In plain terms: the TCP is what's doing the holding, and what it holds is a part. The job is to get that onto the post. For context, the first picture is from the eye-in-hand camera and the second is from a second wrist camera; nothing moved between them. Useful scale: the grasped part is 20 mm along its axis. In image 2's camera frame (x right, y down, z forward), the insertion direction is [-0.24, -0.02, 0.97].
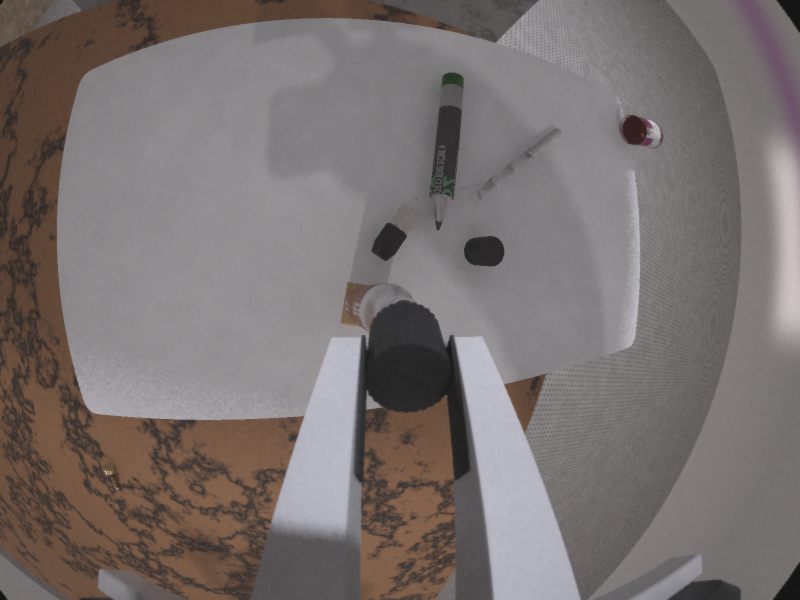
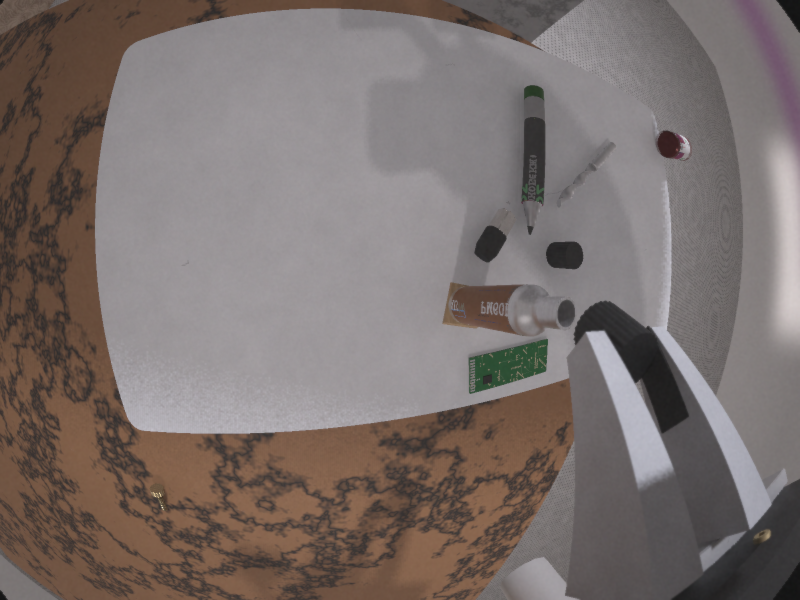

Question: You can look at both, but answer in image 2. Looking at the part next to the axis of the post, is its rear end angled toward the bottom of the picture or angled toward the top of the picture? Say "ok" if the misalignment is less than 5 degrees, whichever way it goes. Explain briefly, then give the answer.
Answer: Leading end at (597,327)
20 mm back along its center line: (633,361)
If it were straight, that would be at (648,333)
The difference has a component of 29.3 px toward the bottom of the picture
At about 3.66 px/mm, that's 29.3 / 3.66 = 8.0 mm
Its rear end leans asin(8.0 / 20) = 24° that way, so its leading end points toward the top of the picture
Final answer: down
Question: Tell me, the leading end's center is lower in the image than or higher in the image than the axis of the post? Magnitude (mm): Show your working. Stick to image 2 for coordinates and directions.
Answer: Leading end at (597,327), post at (566,313)
Gap along the axis ≈ 19.8 mm
Pushed straight on, it lands at (556,322)
Its miss has a component of 10.1 px toward the bottom of the picture
Scale that way ≈ 2.68 px/mm
Offset = 10.1 / 2.68 = 3.8 mm
Final answer: lower, 3.8 mm
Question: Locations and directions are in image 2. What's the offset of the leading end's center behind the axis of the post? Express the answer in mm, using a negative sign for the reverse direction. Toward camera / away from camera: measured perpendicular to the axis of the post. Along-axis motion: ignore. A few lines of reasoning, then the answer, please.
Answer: Image 2: leading end at (597,327), post at (566,313)
Image 1: leading end at (404,333), post at (403,315)
Let g be the gap along the axis, d the offset away from image 2's camera, and s the offset downward in image 2
s ≈ 3.8 mm
In image 2 it looks 11.0 mm out along the axis: 0.74 g + 0.68 d - 0.01 s = 11.0
In image 1 it looks 1.5 mm out along the axis: 0.29 g + 0.94 d + 0.15 s = 1.5
Solving: g = 19.5 mm, d = -5.0 mm
Final answer: -5.0
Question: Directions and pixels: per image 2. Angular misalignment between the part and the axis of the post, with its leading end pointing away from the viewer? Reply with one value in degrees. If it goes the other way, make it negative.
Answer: 11
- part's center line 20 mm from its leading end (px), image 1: (408,380)
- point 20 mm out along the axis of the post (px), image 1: (424,320)
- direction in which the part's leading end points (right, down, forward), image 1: [0.00, -0.39, 0.92]
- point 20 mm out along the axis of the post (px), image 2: (607,316)
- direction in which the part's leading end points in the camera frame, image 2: [0.00, -0.39, 0.92]
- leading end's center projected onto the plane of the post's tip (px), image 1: (387,325)
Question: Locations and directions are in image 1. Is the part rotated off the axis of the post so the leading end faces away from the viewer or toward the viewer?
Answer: away
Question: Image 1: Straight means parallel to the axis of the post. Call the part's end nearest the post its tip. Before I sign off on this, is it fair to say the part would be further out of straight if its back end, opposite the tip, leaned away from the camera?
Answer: No
